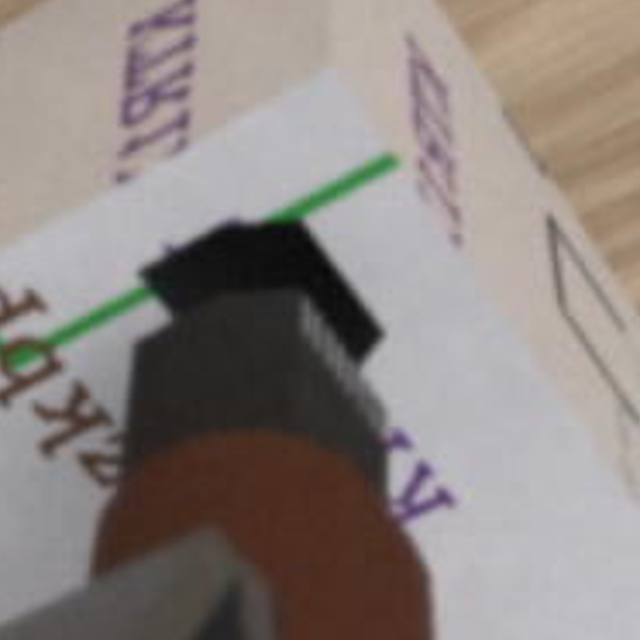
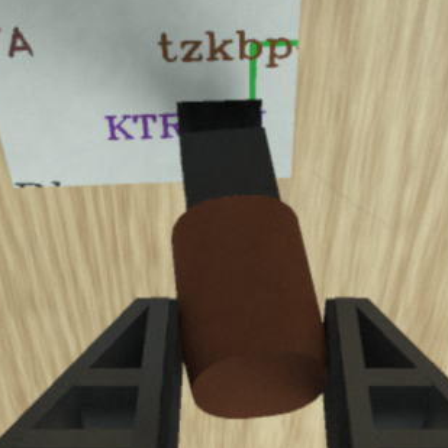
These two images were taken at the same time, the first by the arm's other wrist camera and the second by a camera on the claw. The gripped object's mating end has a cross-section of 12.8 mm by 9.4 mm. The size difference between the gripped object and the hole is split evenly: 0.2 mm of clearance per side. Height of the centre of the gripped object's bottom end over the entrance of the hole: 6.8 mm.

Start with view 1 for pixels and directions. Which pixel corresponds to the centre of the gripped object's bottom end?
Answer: [270, 385]
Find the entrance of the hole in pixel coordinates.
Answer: [271, 315]
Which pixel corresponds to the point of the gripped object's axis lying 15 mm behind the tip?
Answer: [265, 549]
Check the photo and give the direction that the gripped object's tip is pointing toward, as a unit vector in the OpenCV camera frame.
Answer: [0.02, -0.61, 0.79]
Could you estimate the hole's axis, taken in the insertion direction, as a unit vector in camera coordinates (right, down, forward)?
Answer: [0.01, -0.67, 0.74]
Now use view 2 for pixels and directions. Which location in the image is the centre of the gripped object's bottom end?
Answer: [222, 153]
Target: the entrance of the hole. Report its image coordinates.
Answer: [219, 125]
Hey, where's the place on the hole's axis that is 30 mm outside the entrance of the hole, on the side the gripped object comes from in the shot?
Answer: [228, 263]
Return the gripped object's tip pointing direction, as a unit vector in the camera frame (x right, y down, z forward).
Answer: [-0.12, -0.74, 0.66]
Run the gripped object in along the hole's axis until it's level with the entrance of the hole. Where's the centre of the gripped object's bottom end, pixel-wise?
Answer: [220, 126]
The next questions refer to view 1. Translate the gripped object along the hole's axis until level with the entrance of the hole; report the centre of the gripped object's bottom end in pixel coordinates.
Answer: [271, 313]
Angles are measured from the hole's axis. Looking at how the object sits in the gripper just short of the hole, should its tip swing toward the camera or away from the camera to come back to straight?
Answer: Its tip should swing 4° toward the camera.
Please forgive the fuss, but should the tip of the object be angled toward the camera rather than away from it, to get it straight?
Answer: Yes
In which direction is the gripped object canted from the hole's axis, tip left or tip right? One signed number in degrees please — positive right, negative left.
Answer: 1
